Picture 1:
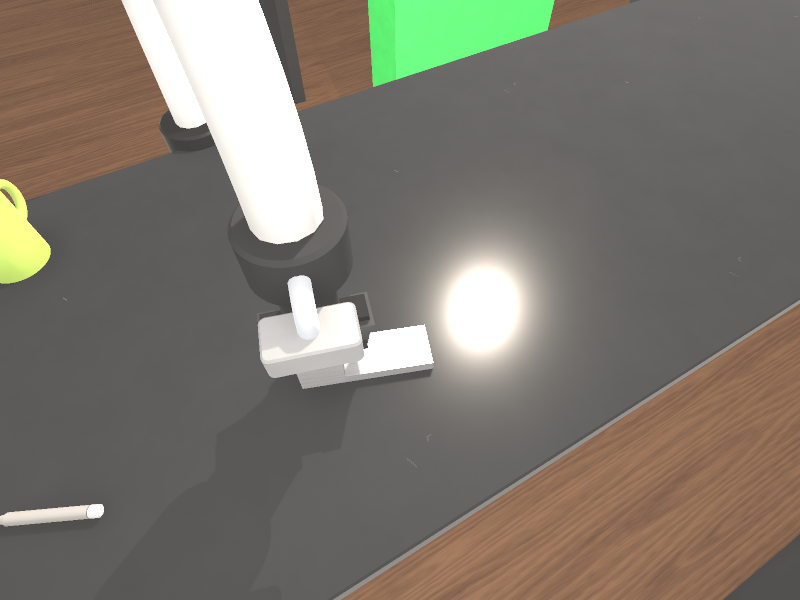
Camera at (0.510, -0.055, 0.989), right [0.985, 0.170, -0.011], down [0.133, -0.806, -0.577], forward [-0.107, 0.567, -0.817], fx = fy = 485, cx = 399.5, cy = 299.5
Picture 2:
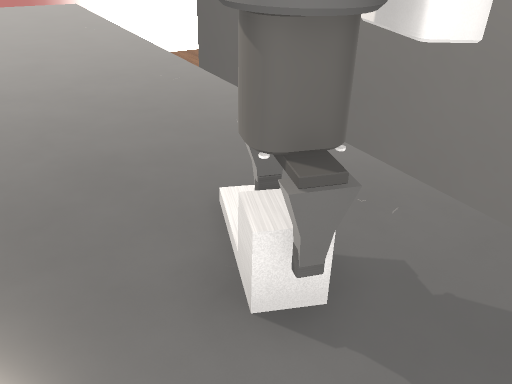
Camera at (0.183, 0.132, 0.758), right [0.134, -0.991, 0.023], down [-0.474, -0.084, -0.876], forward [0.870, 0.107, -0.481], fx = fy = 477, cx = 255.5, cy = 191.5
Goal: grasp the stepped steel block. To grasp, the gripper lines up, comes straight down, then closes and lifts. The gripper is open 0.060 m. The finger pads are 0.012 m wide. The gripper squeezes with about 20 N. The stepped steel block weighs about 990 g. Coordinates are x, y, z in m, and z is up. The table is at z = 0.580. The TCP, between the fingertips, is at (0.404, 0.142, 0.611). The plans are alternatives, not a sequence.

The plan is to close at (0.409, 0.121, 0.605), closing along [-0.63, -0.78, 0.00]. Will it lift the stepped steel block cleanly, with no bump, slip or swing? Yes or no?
No

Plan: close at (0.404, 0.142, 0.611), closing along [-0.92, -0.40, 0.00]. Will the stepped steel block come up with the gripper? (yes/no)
yes

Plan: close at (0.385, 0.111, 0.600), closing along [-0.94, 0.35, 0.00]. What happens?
It slips out as the fingers close.

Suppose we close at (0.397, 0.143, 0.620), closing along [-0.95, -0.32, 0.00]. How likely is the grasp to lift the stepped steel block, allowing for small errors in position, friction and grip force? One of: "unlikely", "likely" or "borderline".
likely

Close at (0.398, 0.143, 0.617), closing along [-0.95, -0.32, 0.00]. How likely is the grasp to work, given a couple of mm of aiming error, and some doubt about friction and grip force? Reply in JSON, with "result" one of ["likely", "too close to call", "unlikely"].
{"result": "likely"}

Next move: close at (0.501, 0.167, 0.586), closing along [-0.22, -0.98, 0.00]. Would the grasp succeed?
No.

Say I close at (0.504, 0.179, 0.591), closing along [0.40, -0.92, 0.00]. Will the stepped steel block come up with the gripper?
No.

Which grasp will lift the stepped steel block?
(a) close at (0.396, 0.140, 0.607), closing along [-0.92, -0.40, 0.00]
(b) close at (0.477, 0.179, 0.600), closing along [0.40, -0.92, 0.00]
(a)
